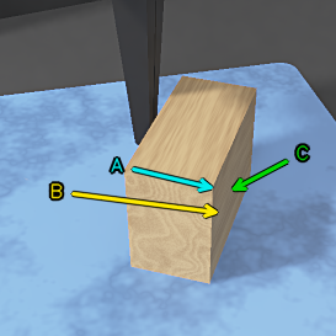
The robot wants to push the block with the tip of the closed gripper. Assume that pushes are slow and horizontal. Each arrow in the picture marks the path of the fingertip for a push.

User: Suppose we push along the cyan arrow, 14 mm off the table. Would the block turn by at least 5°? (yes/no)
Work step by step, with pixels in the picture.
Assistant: The push goes from [133, 169] to [210, 187].
In the picture, it goes mostly right.
The center of mass is at [195, 175]. Projected to the push's height, it's at [195, 202].
The push's line passes above the center of mass.
Pushing right, above the center of mass, turns it clockwise.
Answer: yes
